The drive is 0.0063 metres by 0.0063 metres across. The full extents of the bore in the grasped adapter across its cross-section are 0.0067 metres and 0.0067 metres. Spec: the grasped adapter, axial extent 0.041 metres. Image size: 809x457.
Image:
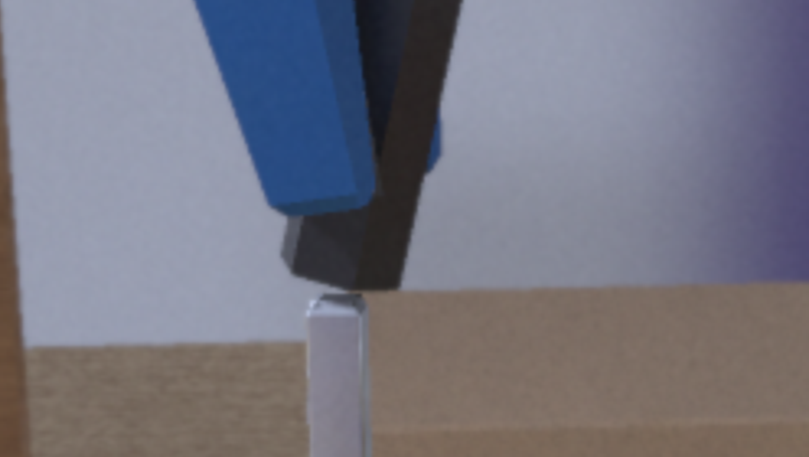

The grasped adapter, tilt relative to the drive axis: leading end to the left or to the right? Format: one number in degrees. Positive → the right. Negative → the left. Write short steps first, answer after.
Leading end at (339, 274)
30 mm back along its center line: (393, 14)
If it were straight, that would be at (331, 7)
The difference has a component of 61.9 px to the right
At about 9.1 px/mm, that's 61.9 / 9.1 = 6.8 mm
Its tail end leans asin(6.8 / 30) = 13° that way, so its leading end points to the left
=> -13

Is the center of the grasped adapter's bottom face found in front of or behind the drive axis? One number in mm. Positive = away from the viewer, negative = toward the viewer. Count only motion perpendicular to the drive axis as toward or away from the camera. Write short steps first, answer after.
Leading end at (339, 274), drive at (336, 297)
Gap along the axis ≈ 2.1 mm
Pushed straight on, it lands at (339, 293)
Its miss has a component of 4.2 px away from the viewer
Scale that way ≈ 1.86 px/mm
Offset = 4.2 / 1.86 = 2.3 mm
=> 2.3

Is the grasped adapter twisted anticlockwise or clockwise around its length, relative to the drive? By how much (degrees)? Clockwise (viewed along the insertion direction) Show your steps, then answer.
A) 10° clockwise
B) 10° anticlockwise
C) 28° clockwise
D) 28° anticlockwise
Across its leading end, its midline runs from (283, 259) to (395, 290)
Matched to the drive, that would run from (280, 261) to (397, 288)
So it's rolled about 10° clockwise
=> A

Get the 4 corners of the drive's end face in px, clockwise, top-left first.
(317, 292), (362, 292), (356, 302), (310, 302)

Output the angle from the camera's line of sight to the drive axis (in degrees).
78°
